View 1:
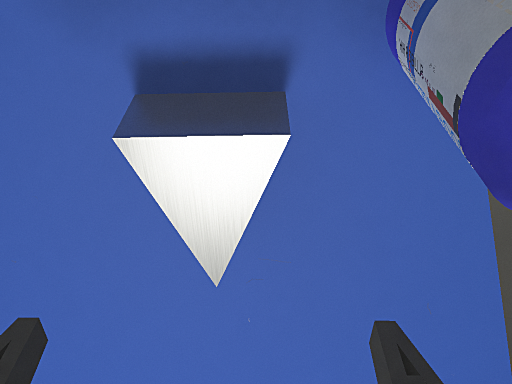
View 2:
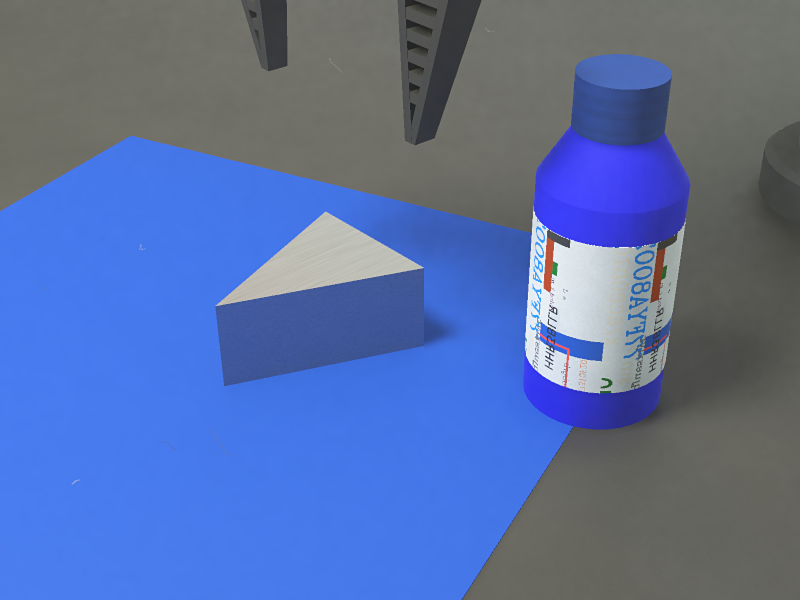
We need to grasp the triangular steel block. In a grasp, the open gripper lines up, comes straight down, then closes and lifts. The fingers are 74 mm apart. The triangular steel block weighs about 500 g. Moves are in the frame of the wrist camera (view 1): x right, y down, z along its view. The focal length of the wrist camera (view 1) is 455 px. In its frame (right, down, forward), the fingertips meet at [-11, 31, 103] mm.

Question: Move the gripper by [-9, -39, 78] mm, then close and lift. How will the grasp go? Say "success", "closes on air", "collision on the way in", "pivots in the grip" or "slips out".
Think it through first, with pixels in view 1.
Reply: Open fingertips: [112, 171] and [298, 173]
Their height above the table: 7 mm
Way in: clear.
The fingers overlap it by 26 mm from their tips.
Width at the pads: 34 mm
Once gripped, the pads press on it about 20° from head-on.
Weight: about 500 g
Center of mass: [211, 168], 8 mm horizontally from the middle of where it's gripped
The pads can hold that.
Answer: success

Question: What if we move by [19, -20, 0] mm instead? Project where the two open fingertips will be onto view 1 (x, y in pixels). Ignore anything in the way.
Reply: [126, 239] and [454, 242]

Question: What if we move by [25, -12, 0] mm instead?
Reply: [154, 277] and [482, 280]

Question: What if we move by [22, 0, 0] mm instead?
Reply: [139, 329] and [466, 331]

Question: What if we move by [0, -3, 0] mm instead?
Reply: [43, 315] and [371, 318]

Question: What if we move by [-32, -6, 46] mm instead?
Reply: [9, 269] and [236, 271]

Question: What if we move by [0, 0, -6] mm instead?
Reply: [30, 337] and [378, 340]

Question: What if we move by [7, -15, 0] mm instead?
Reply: [74, 261] and [401, 264]
